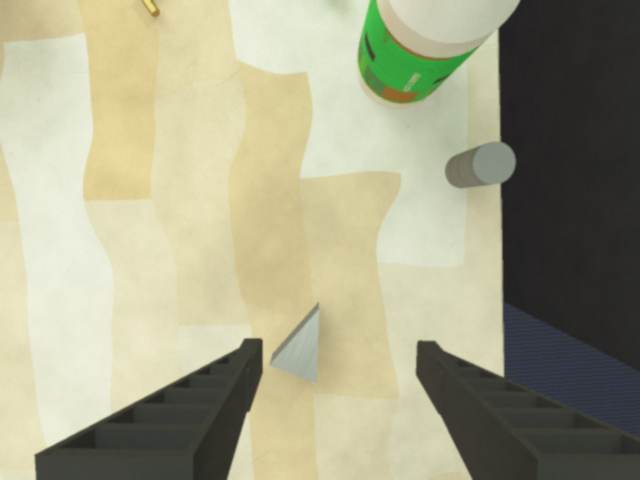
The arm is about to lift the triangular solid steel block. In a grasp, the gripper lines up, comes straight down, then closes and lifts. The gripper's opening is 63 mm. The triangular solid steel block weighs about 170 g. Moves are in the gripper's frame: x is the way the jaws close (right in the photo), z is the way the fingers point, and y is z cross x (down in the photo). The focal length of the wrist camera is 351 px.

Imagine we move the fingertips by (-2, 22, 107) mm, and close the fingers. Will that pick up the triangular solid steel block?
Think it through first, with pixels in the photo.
Open fingertips: (283, 322) and (370, 323)
Their height above the table: 25 mm
Way in: clear.
Between the pads: nothing. They close 3 mm short of it.
Answer: No.

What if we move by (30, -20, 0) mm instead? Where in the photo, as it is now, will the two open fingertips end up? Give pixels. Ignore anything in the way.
(336, 308) and (490, 310)

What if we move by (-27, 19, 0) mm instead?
(197, 398) and (348, 400)

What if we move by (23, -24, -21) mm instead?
(320, 316) and (501, 318)

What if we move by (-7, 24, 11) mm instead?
(252, 397) and (392, 398)

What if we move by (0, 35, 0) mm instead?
(263, 436) and (412, 437)

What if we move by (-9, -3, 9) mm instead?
(244, 340) and (388, 342)

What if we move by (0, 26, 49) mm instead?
(276, 363) and (389, 365)

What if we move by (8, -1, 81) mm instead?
(294, 301) and (392, 302)
